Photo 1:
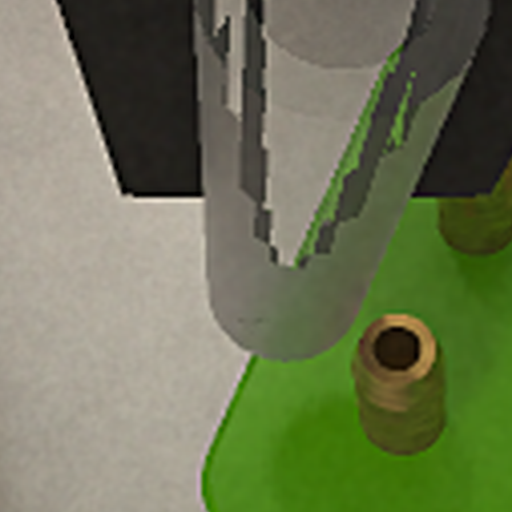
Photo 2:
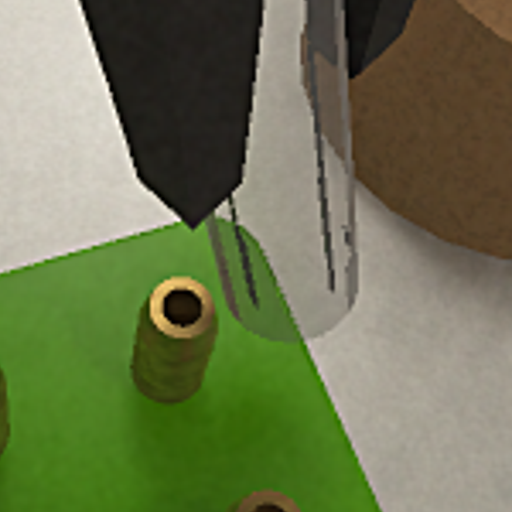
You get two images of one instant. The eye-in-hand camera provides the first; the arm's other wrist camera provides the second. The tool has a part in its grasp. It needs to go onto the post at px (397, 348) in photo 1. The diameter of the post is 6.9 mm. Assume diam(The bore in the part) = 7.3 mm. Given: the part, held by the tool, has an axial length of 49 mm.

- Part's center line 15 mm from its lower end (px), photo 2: [275, 181]
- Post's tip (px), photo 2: [182, 307]
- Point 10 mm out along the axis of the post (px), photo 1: [392, 288]
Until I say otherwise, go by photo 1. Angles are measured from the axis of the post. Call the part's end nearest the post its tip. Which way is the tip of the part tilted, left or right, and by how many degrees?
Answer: Left, 7 degrees
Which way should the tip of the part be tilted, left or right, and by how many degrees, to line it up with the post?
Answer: Right, 7 degrees
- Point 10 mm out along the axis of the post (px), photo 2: [195, 251]
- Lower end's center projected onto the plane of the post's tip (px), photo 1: [286, 293]
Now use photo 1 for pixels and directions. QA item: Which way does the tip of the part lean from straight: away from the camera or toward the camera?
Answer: The tip leans 13° away from the camera.
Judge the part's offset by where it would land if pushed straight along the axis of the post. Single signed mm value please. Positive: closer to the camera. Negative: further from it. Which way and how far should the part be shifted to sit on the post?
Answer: 5.6
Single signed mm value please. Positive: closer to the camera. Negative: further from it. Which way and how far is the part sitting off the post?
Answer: -5.6
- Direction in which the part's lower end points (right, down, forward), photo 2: [0.13, 0.63, 0.77]
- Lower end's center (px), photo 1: [284, 284]
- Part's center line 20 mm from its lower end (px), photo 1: [299, 204]
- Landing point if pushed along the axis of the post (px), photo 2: [287, 288]
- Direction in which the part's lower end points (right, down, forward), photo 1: [0.00, 0.36, 0.93]
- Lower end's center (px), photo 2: [290, 280]
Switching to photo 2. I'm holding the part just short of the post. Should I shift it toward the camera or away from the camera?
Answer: I should shift it toward the camera.
